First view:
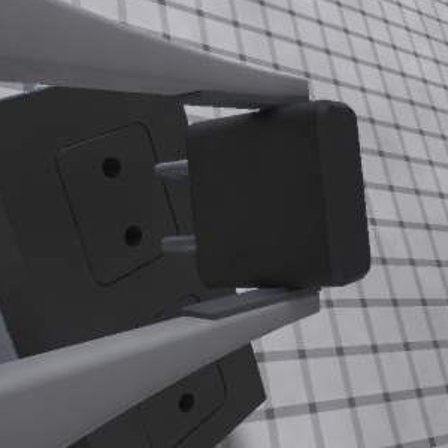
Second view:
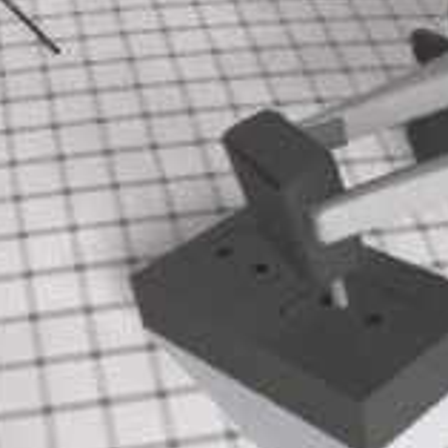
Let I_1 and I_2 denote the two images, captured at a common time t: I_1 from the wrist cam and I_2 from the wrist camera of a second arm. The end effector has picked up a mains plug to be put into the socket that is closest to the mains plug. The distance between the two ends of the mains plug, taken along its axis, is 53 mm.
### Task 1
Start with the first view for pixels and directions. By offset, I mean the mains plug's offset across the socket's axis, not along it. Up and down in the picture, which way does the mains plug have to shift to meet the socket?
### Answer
Up
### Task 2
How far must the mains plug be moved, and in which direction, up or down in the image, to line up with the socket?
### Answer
2 mm up
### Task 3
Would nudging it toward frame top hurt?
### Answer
No
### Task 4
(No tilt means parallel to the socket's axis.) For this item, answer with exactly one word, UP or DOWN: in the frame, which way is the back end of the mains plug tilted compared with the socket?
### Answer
UP
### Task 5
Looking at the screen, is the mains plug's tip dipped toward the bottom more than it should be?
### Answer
Yes
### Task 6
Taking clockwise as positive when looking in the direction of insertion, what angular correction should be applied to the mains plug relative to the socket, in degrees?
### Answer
-17°
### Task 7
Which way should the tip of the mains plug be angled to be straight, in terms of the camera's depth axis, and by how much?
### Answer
Away from the camera, 10°
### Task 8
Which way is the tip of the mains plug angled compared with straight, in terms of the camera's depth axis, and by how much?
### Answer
Toward the camera, 10°
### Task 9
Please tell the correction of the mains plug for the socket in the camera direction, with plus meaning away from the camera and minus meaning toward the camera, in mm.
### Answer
-6 mm
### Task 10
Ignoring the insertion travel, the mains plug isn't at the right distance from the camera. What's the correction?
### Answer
Bring it closer to the camera.
